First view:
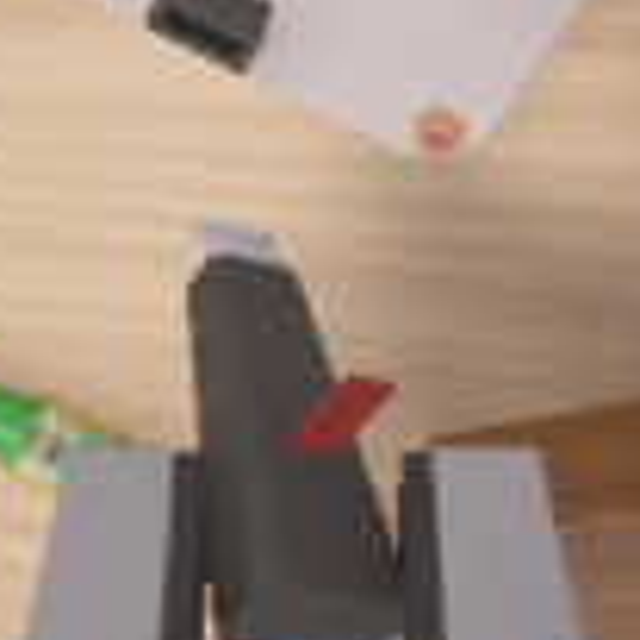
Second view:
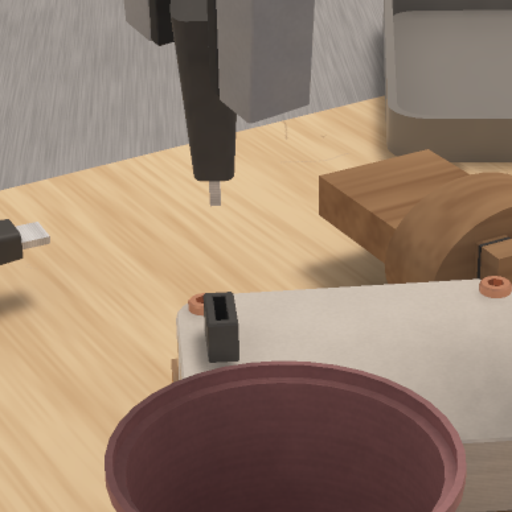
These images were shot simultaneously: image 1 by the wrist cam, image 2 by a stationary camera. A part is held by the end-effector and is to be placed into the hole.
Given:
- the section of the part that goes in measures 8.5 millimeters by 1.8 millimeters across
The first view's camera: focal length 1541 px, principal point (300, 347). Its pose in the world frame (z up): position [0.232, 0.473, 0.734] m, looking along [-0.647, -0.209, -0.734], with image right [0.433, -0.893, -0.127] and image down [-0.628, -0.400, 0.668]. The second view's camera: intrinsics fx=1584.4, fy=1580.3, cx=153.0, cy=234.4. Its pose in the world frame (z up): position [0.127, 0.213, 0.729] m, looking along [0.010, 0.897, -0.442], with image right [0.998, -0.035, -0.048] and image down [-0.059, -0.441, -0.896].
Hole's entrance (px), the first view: (202, 34)
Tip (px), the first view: (230, 229)
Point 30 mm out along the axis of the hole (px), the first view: (147, 203)
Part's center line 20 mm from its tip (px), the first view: (267, 398)
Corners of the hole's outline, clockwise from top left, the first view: (169, 8), (244, 45), (236, 60), (161, 24)
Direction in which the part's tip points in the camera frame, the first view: [-0.19, -0.79, 0.59]
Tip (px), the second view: (215, 188)
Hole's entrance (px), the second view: (220, 307)
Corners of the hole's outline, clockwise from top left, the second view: (212, 296), (224, 295), (228, 319), (216, 320)
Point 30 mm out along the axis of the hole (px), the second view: (215, 154)
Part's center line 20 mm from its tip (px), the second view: (211, 100)
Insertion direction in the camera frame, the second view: [0.05, 0.90, 0.44]
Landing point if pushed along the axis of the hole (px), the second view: (220, 331)
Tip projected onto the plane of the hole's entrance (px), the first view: (270, 74)

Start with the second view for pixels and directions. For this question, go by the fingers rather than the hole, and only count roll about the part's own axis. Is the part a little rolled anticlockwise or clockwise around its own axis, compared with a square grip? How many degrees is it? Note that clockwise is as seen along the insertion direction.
31 degrees clockwise

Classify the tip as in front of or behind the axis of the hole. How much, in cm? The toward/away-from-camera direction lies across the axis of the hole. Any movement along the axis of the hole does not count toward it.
0.85 cm in front

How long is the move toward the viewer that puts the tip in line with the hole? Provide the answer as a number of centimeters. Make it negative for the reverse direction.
-0.85

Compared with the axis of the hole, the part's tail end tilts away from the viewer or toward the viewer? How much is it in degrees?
21 degrees toward

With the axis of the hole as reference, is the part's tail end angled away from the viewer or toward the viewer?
Toward
